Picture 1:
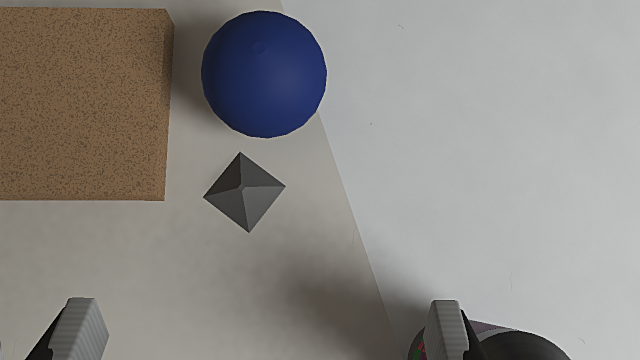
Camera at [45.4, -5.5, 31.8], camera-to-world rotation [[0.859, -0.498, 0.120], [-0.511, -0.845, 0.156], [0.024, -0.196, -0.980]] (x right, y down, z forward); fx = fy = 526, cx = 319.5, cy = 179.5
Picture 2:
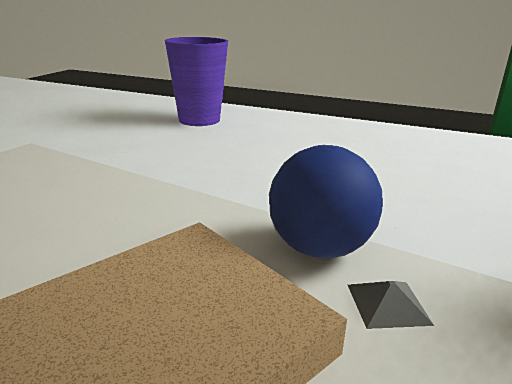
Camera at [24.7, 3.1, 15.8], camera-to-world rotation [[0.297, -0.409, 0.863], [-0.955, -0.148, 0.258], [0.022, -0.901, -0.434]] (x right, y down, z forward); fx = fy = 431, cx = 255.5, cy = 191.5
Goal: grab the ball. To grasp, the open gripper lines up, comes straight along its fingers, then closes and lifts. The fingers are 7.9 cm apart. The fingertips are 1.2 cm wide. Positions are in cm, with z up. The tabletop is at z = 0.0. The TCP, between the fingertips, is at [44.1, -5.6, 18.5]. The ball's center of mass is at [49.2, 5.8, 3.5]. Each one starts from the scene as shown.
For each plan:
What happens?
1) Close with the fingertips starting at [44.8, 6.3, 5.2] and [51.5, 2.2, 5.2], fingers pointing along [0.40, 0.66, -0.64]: It slips out of the fingers as they lift.
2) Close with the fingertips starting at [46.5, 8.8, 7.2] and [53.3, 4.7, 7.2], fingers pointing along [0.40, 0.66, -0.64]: It slips out of the fingers as they lift.
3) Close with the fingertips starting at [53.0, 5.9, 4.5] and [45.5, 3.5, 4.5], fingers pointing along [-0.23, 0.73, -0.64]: It's held firmly, and lifts cleanly.
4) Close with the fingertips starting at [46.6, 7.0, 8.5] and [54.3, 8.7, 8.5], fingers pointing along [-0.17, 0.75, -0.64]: The fingers miss it, and close on air.
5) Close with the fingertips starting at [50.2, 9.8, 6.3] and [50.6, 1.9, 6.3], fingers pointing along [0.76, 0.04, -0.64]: It slips out of the fingers as they lift.
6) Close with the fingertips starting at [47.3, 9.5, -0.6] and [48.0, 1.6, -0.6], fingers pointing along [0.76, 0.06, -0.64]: A finger hits the box on the way in.
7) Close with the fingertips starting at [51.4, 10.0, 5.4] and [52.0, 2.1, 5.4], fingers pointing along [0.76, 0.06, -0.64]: It slips out of the fingers as they lift.
